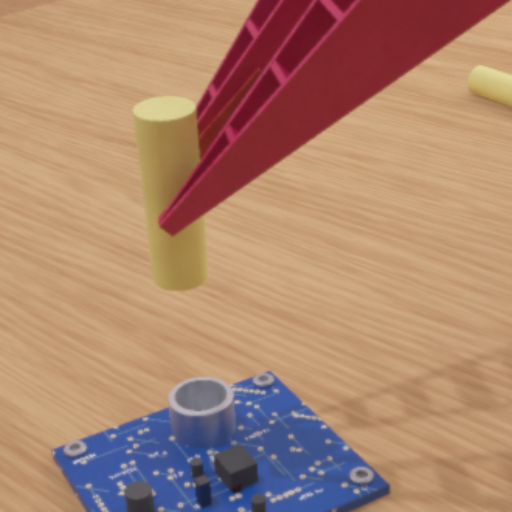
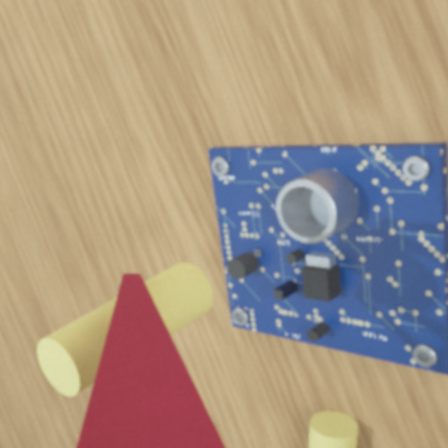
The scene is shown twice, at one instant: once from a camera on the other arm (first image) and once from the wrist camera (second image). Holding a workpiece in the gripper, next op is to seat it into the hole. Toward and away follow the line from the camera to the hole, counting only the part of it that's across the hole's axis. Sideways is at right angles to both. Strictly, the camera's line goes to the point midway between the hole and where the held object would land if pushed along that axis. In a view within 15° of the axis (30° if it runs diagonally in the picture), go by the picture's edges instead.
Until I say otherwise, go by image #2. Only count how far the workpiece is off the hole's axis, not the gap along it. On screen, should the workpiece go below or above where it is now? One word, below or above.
above
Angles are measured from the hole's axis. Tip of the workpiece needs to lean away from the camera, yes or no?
Yes
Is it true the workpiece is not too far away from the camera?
No
